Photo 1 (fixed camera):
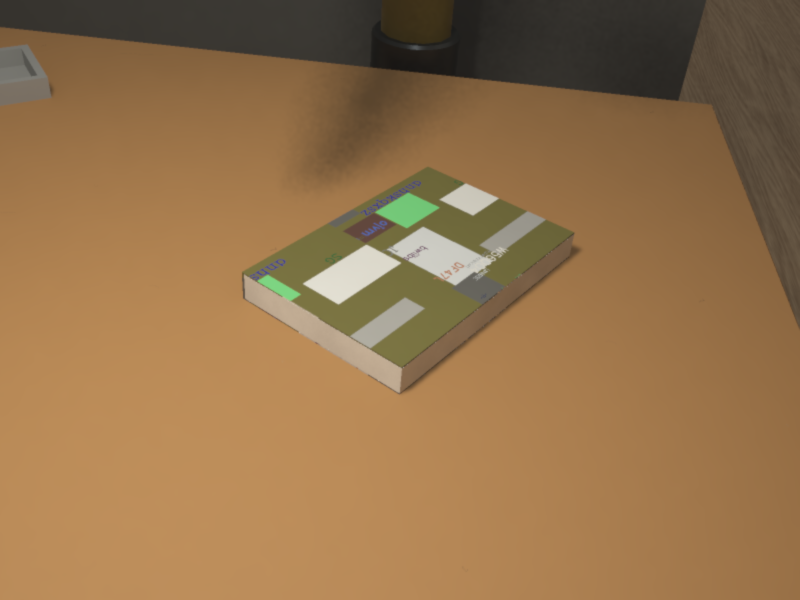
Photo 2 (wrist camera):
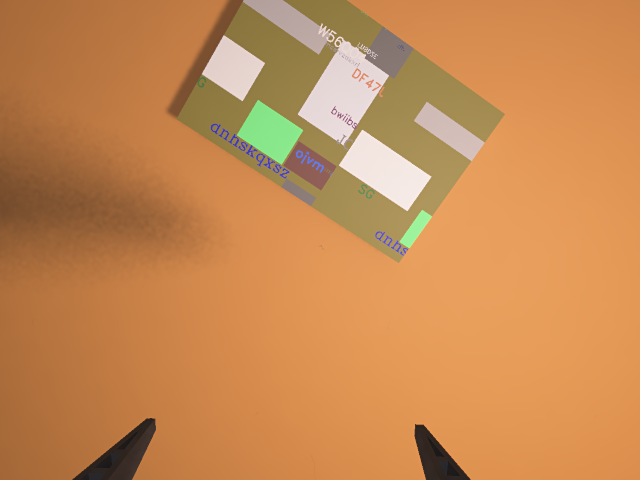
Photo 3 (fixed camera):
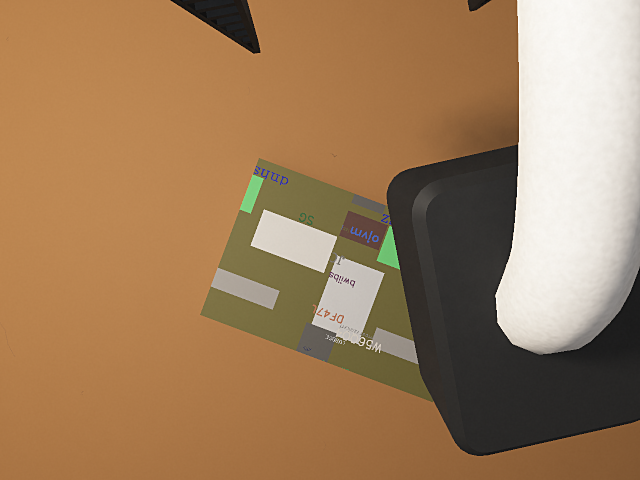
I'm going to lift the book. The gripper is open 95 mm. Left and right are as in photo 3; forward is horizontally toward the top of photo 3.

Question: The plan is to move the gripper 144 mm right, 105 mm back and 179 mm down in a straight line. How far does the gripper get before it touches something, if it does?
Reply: About 245 mm
